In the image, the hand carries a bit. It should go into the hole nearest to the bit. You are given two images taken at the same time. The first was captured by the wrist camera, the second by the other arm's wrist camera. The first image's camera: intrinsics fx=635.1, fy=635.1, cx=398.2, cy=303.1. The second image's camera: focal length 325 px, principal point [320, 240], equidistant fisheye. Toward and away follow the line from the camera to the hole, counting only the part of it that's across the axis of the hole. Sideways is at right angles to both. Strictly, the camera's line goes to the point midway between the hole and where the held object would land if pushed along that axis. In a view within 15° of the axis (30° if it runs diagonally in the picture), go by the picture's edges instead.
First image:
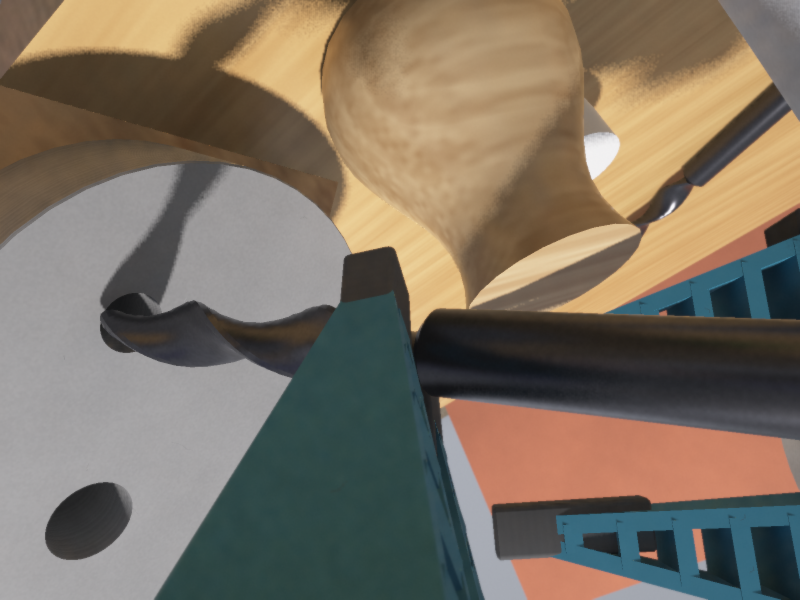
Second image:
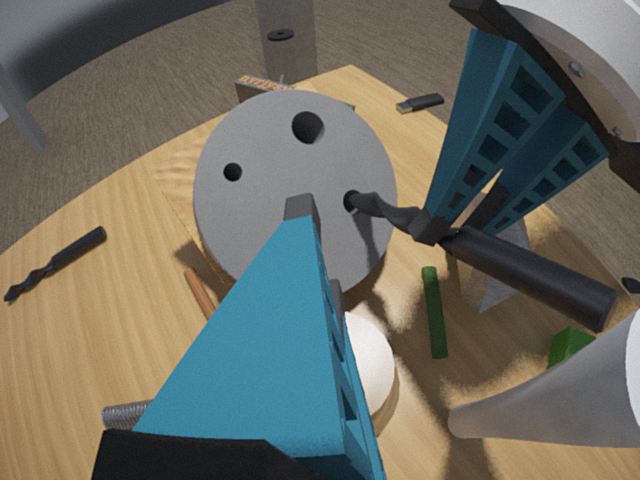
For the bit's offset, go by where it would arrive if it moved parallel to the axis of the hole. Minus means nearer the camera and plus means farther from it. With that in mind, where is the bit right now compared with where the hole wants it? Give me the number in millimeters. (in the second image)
+2 mm
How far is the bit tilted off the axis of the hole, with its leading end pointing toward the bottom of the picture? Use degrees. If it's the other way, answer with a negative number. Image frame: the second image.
-18
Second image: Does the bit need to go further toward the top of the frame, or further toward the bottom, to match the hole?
Further toward the bottom
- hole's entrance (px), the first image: [132, 323]
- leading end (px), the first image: [125, 328]
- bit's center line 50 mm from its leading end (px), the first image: [320, 343]
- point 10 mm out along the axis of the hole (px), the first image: [155, 339]
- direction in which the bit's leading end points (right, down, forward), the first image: [-0.84, -0.03, 0.54]
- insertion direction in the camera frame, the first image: [-0.71, -0.29, 0.64]
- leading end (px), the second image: [359, 198]
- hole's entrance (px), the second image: [353, 201]
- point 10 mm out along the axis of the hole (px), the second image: [363, 199]
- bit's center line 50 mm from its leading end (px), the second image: [424, 225]
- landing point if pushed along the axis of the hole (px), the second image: [356, 198]
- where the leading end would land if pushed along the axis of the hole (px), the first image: [120, 324]
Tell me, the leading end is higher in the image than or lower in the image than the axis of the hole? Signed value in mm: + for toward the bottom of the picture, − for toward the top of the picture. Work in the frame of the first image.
2
